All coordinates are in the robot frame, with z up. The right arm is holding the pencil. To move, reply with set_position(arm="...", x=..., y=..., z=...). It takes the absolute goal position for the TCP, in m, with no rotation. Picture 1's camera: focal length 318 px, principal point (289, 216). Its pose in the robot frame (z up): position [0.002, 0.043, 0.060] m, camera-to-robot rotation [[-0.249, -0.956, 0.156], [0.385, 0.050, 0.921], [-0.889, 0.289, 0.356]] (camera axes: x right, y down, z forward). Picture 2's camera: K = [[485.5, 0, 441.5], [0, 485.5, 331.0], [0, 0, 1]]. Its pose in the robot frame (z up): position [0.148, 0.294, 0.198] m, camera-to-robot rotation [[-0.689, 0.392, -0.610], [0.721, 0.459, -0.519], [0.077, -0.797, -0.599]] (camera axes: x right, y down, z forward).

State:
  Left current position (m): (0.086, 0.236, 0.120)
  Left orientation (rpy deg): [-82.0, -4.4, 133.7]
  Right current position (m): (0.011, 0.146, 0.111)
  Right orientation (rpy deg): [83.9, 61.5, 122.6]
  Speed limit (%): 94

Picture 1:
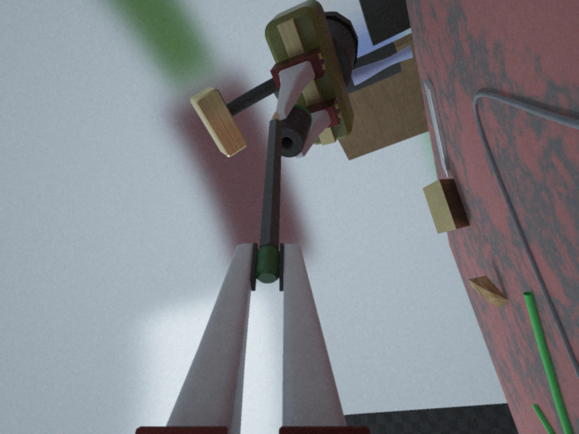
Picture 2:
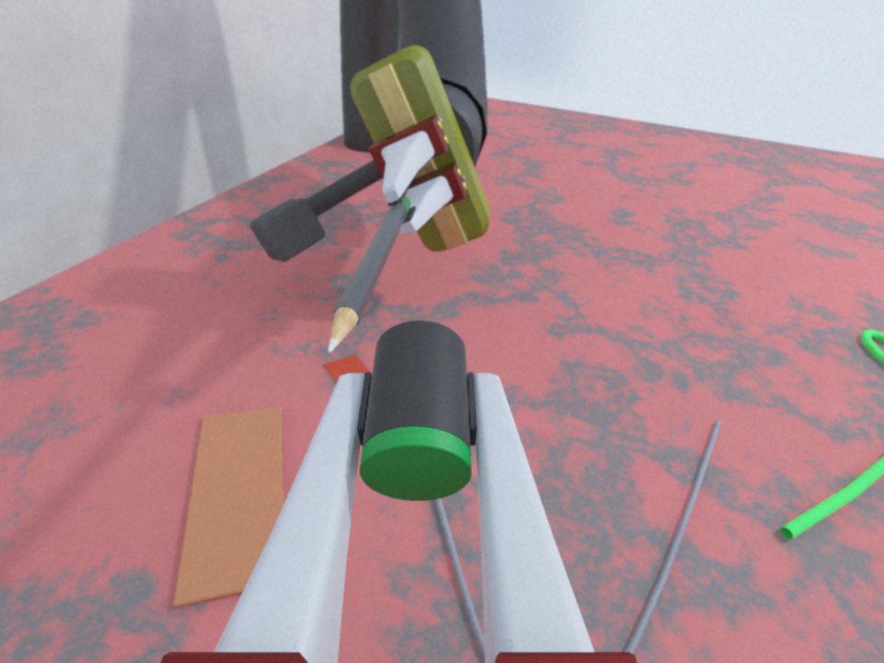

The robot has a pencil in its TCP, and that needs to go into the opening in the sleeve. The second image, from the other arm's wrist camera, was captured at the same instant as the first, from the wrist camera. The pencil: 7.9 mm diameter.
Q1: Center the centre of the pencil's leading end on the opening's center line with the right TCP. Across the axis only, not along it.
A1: set_position(arm="right", x=-0.005, y=0.164, z=0.117)
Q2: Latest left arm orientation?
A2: [-82.0, -4.4, 133.7]
